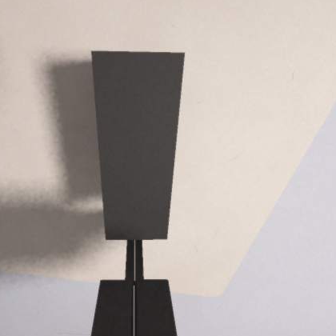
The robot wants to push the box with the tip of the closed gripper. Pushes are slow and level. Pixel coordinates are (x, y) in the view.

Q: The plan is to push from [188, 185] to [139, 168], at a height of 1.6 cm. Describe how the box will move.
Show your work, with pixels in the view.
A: In the view, it goes mostly left.
The center of mass is at [136, 147]. Projected to the push's height, it's at [136, 142].
The push's line passes below the center of mass.
Pushing left, below the center of mass, turns it clockwise.
Answer: It slides, and turns clockwise by about 20° (seen from above).
